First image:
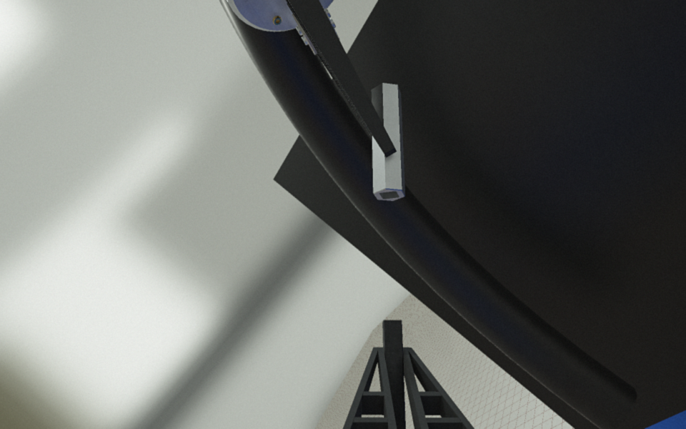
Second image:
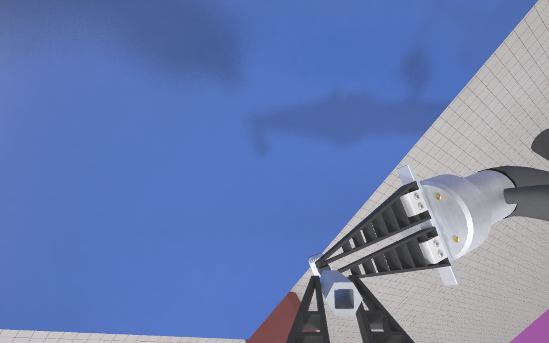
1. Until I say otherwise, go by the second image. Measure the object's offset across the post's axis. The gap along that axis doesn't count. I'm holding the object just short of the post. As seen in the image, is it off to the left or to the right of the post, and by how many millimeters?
To the left, 2.2 mm
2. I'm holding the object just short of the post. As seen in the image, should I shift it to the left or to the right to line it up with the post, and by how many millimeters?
To the right, 2.2 mm
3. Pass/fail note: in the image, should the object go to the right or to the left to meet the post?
To the right
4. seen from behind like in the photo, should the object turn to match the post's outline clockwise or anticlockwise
anticlockwise
